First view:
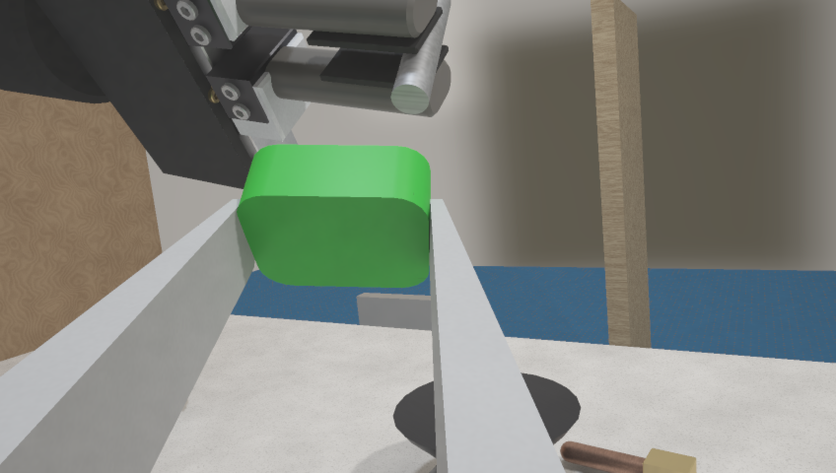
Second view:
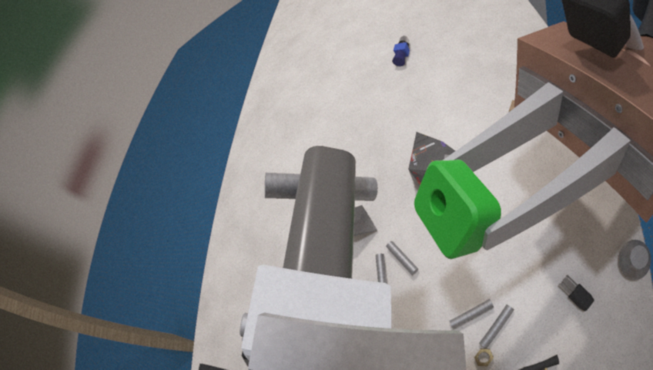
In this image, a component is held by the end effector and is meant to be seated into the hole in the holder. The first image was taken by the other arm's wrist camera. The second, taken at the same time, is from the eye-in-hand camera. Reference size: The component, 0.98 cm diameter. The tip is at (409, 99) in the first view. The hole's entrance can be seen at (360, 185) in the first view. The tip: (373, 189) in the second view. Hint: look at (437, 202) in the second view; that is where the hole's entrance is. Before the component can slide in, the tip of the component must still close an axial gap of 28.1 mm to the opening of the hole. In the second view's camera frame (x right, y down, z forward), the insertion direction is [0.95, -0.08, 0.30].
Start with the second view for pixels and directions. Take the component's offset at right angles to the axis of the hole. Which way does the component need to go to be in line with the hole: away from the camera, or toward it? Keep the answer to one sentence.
It needs to go toward the camera.

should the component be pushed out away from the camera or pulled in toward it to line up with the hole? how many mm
pulled in toward the camera, 5.4 mm

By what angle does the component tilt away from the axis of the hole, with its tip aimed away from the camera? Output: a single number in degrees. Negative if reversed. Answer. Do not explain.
-3

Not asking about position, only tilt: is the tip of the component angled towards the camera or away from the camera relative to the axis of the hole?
Towards

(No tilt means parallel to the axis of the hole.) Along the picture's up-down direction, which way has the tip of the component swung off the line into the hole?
Downward

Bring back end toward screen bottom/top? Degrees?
Toward screen bottom, 7°
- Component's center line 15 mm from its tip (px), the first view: (419, 62)
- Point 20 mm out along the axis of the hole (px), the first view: (368, 127)
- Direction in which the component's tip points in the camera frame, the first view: [-0.16, 0.80, -0.57]
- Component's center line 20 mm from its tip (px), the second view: (325, 187)
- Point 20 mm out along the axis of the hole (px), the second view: (399, 207)
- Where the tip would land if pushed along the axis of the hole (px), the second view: (428, 183)
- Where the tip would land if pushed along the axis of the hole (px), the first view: (403, 179)

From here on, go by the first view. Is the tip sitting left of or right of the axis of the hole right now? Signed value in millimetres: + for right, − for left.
9.5
